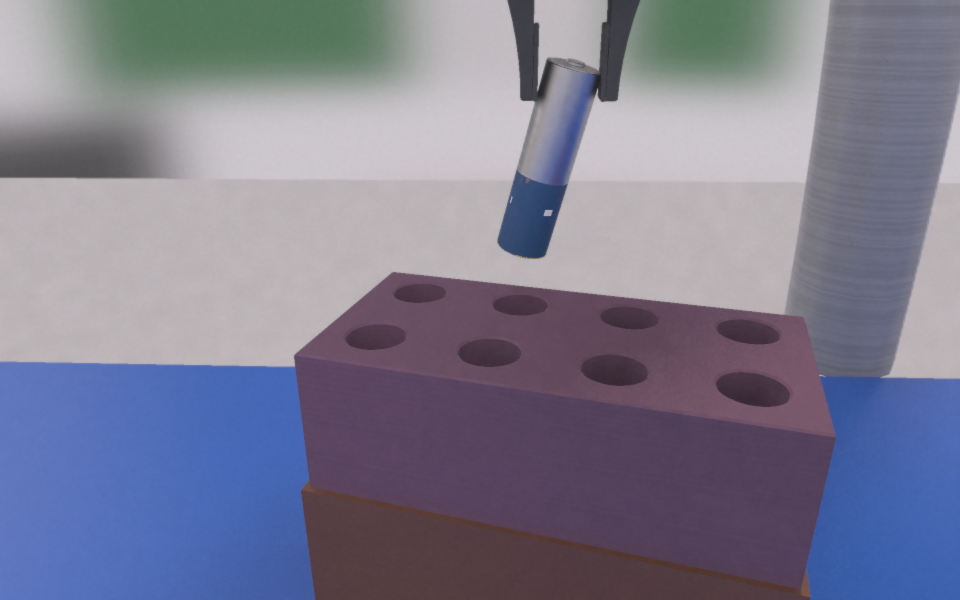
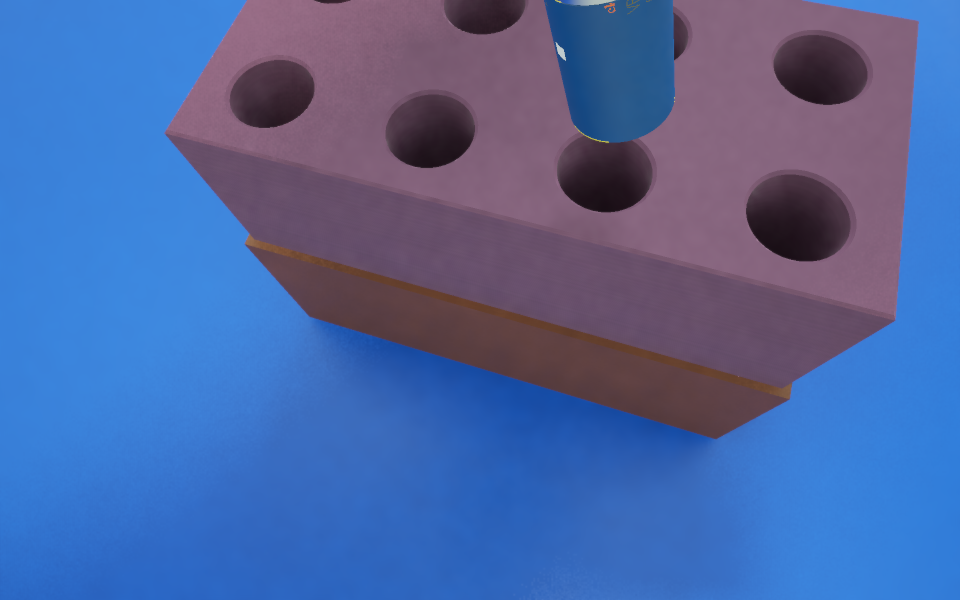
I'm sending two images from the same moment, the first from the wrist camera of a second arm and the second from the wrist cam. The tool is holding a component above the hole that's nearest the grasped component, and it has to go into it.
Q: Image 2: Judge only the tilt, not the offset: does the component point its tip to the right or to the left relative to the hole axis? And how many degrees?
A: 15 degrees right

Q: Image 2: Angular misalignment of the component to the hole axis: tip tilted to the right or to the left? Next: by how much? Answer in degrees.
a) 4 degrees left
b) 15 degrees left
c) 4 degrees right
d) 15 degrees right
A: d

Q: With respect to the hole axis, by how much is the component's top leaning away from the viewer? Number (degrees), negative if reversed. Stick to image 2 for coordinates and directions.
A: +1

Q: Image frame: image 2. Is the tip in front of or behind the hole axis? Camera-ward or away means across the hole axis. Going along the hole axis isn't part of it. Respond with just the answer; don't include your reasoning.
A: In front

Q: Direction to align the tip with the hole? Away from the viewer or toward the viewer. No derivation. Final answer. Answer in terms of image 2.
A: Away
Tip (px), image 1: [521, 247]
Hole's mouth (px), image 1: [520, 303]
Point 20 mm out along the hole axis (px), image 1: [521, 252]
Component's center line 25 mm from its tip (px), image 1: [540, 183]
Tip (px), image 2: [621, 103]
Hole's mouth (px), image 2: [604, 169]
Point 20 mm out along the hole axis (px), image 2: [619, 105]
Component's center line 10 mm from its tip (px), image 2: [615, 60]
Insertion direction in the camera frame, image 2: [0.06, 0.38, 0.92]
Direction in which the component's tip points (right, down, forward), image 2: [0.29, 0.45, 0.85]
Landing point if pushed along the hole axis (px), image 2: [604, 172]
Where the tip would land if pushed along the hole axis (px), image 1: [520, 302]
